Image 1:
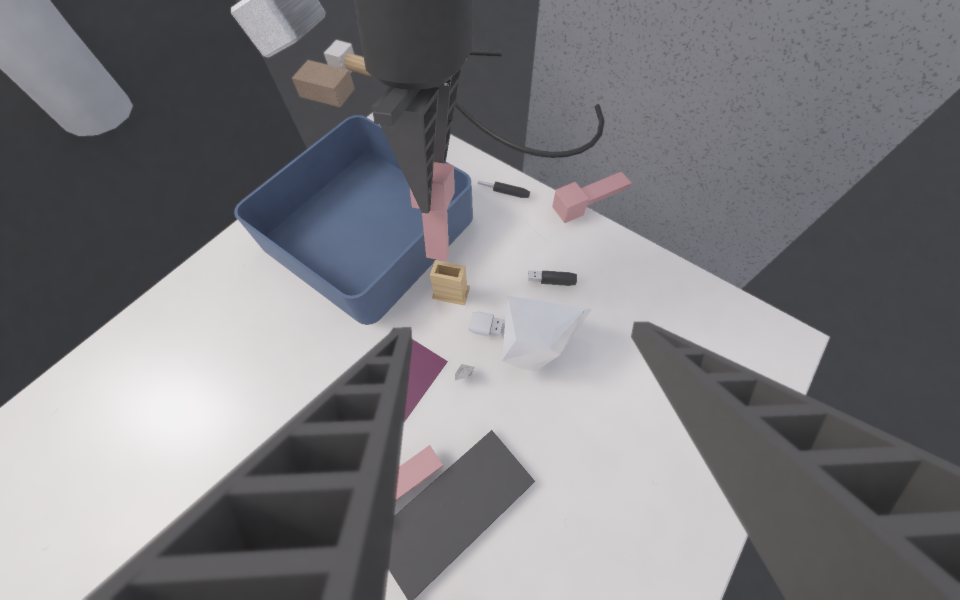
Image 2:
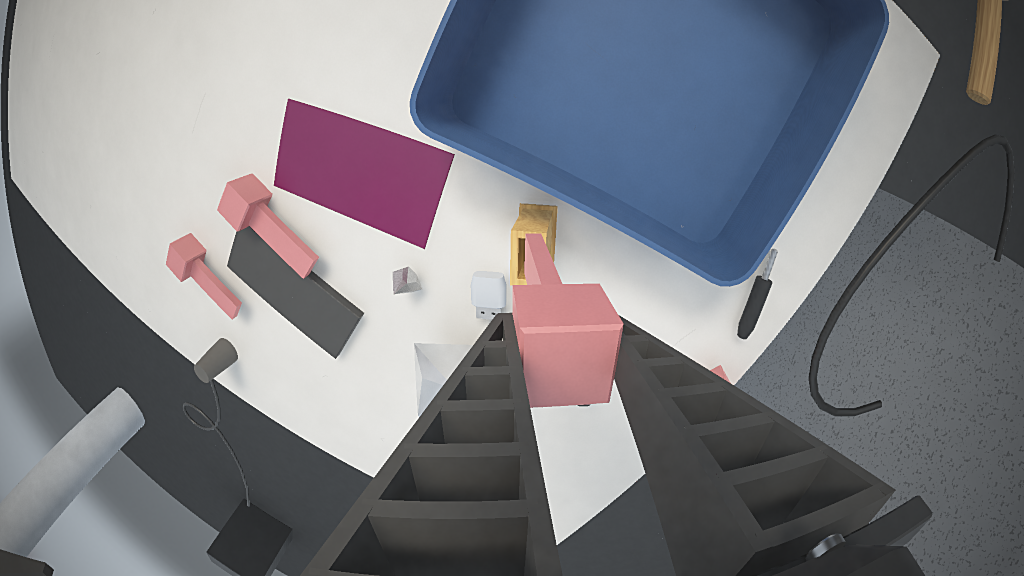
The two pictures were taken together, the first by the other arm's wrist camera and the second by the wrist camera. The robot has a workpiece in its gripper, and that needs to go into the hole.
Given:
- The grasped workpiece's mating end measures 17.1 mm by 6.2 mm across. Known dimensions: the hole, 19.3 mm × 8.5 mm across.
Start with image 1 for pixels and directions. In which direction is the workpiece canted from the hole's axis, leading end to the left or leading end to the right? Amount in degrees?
4.6 degrees left

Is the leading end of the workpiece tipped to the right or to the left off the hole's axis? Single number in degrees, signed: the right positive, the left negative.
-4.6

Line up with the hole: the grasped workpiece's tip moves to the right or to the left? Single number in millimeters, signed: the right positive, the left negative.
+6.0

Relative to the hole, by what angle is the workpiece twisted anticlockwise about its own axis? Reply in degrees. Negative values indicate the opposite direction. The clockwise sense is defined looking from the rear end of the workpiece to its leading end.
+0.6

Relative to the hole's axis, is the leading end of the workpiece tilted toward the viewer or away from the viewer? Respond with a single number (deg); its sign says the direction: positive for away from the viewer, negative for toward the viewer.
-13.0

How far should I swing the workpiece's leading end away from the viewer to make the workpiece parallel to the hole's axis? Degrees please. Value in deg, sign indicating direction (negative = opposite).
+13.0

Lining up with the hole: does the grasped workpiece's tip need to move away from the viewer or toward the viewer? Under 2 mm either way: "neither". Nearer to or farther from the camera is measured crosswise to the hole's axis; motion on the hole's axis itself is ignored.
toward

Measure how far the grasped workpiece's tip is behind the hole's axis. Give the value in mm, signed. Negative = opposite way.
+6.6
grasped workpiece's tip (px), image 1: x=437, y=256
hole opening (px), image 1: x=447, y=270
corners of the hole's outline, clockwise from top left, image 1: x=437, y=264, x=460, y=268, x=457, y=277, x=434, y=272
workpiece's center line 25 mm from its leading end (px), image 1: x=436, y=232
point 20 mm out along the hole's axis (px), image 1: x=445, y=257
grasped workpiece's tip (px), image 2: x=532, y=253
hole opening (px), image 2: x=527, y=260
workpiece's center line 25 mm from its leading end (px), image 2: x=540, y=279
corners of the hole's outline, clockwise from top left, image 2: x=518, y=238, x=538, y=240, x=536, y=280, x=517, y=279
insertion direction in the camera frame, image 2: [0.17, -0.44, 0.88]
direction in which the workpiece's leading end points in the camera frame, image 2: [-0.07, -0.43, 0.90]
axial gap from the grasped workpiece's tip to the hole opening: 12.6 mm
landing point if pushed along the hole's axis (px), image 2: x=536, y=243
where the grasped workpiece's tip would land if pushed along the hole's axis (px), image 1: x=439, y=265

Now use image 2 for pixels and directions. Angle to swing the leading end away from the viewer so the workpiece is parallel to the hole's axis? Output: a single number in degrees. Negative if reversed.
-4.9

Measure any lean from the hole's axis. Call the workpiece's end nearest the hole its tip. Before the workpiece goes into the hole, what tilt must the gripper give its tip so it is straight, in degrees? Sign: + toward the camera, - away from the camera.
+4.9°
